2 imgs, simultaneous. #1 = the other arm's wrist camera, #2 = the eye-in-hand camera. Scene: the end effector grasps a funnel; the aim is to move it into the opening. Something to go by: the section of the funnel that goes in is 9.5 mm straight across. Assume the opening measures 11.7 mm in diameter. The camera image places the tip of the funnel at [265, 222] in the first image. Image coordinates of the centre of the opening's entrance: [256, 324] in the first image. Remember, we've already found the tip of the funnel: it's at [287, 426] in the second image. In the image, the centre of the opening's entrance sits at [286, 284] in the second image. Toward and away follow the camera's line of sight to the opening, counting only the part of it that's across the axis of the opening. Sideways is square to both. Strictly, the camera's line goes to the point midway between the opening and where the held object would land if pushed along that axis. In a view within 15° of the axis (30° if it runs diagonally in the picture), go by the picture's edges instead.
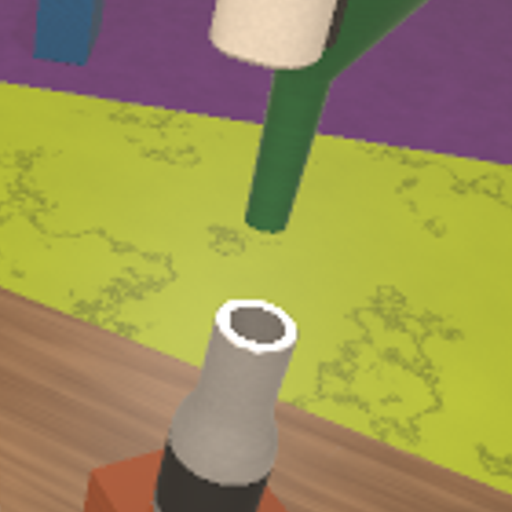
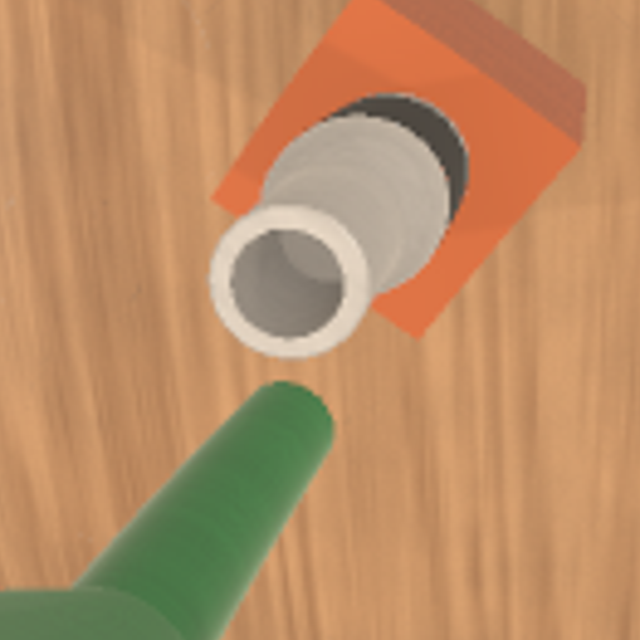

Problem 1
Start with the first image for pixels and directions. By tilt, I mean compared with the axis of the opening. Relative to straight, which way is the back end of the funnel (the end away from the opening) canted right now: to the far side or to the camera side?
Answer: Far side
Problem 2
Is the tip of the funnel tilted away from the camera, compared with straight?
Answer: No
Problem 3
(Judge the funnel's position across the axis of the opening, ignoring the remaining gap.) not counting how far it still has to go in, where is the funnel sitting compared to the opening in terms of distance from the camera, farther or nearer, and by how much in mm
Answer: nearer, 7 mm
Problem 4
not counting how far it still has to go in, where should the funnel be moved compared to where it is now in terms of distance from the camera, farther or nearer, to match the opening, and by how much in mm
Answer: farther, 7 mm
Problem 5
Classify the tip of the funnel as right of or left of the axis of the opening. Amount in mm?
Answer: 4 mm left
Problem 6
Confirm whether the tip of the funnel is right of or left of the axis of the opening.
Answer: Left
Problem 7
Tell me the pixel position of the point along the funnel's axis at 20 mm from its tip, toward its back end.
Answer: [290, 125]
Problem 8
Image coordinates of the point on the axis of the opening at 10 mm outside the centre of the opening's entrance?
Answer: [267, 288]
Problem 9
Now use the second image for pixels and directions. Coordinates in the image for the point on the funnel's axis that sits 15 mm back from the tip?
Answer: [212, 524]
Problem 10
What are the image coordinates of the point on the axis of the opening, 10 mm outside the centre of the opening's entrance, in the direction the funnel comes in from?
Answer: [260, 315]
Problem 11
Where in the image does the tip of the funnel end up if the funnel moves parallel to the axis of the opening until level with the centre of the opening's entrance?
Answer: [358, 308]
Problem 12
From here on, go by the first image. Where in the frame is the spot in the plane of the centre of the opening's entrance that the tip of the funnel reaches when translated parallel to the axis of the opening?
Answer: [232, 339]
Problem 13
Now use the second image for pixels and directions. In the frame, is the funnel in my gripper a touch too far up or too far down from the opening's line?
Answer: down
